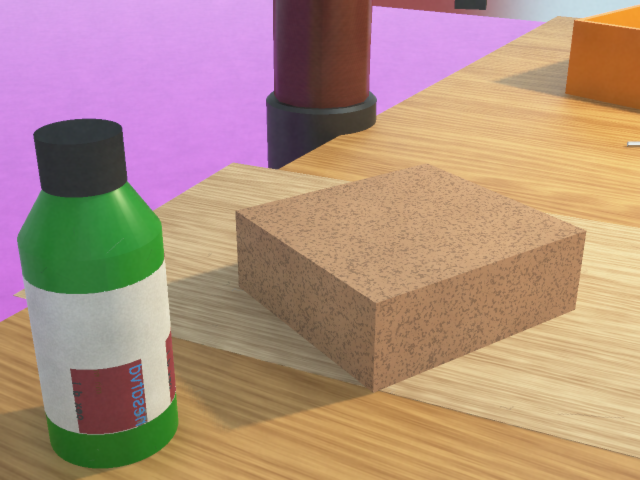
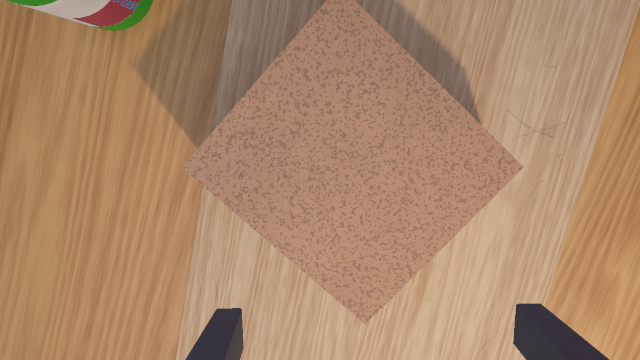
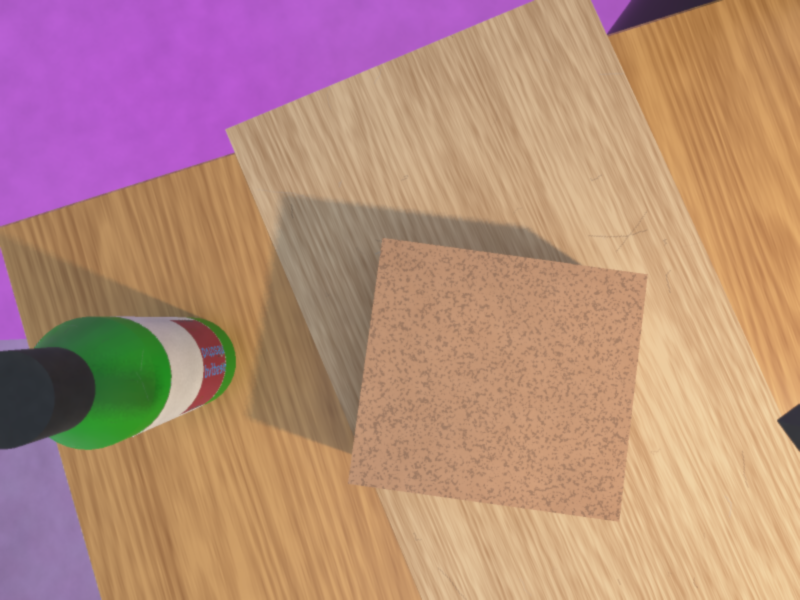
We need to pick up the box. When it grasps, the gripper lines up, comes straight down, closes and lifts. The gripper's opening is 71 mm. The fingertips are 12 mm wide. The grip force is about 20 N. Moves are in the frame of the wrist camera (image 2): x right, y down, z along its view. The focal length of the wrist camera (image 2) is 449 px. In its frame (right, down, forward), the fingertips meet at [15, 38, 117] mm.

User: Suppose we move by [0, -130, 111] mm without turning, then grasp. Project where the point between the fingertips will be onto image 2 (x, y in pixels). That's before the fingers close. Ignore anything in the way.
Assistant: [349, 0]

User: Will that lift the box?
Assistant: No.

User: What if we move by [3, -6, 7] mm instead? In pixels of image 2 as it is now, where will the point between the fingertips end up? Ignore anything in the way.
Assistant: [384, 295]

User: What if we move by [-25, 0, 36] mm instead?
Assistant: [292, 292]
